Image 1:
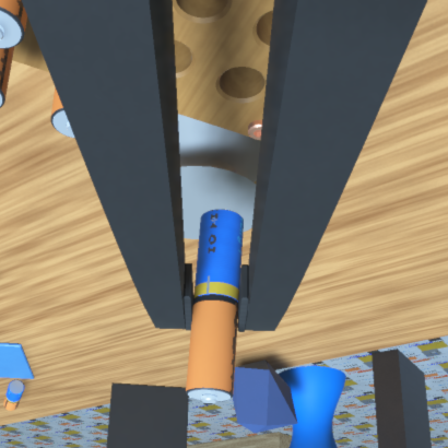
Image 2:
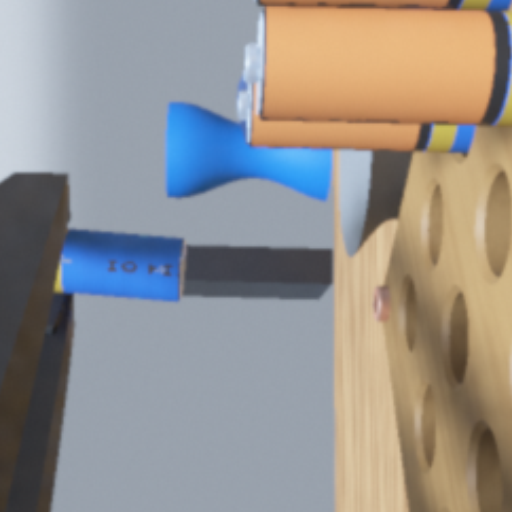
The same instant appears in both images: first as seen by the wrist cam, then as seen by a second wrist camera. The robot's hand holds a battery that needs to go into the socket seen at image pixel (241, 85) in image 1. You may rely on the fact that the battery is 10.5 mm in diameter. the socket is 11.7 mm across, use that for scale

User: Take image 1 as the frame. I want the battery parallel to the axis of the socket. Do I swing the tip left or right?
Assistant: Left
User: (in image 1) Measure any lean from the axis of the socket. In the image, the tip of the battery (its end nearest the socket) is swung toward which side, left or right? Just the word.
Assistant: right
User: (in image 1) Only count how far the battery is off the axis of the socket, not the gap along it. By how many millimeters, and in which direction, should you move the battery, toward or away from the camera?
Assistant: 5.9 mm toward the camera
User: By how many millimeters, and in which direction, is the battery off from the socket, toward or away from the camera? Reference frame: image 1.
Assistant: 5.9 mm away from the camera
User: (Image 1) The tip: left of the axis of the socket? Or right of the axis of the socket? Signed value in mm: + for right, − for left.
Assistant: -4.4
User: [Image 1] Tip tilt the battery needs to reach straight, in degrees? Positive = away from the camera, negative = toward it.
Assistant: +2°
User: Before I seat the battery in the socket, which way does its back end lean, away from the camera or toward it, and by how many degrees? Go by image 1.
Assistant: Away from the camera, by 2 degrees.
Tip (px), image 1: x=222, y=218
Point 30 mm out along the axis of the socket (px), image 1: x=241, y=185
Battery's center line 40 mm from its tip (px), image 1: x=210, y=378
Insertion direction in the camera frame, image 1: [0.01, -0.92, 0.40]
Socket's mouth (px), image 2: x=407, y=316
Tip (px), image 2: x=183, y=270
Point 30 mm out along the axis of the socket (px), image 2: x=217, y=310
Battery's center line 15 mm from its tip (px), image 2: x=91, y=262
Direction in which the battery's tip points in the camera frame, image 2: [1.00, 0.08, -0.04]
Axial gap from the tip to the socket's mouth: 35.8 mm
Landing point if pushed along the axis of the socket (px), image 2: x=403, y=276
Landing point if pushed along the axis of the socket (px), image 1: x=224, y=100
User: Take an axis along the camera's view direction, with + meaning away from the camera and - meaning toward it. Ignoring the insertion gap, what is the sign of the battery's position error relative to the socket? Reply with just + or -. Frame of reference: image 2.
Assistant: +
